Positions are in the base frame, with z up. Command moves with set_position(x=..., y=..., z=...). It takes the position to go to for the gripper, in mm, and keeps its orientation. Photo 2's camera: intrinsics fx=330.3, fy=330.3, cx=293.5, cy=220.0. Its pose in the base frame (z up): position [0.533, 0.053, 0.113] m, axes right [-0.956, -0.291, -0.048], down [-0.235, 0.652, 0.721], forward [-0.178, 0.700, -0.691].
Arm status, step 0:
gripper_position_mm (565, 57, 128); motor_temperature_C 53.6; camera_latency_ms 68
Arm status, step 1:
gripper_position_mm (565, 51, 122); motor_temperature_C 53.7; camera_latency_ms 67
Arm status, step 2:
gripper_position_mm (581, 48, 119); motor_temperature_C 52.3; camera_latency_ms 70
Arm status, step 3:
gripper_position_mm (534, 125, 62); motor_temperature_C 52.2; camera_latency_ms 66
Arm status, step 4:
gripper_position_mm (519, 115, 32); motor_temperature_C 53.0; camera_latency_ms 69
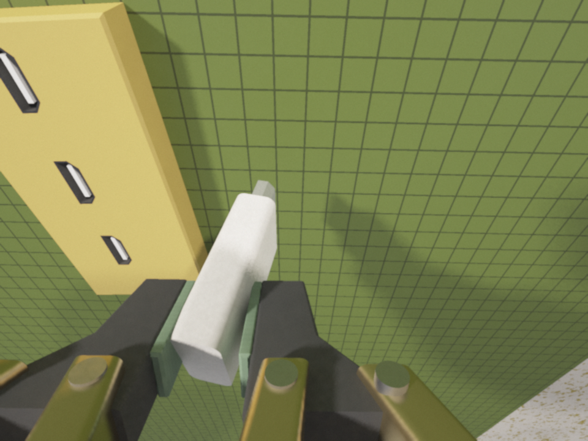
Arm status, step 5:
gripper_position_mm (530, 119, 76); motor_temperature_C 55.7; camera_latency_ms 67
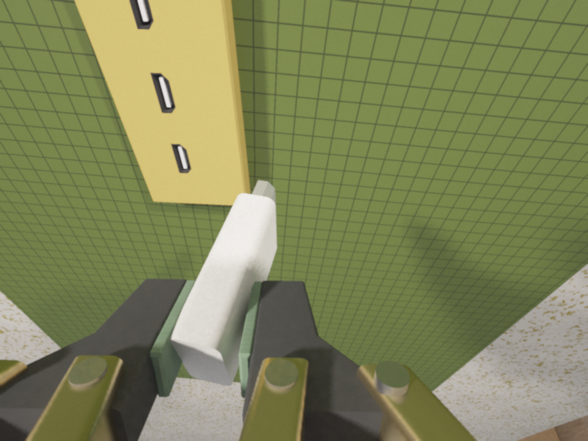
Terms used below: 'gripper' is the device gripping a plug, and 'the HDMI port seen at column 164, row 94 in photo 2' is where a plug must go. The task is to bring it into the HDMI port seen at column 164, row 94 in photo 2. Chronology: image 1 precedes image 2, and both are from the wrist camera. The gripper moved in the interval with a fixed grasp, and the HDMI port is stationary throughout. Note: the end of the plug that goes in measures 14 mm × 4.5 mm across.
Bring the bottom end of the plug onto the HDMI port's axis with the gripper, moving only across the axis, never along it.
set_position(x=574, y=126, z=76)
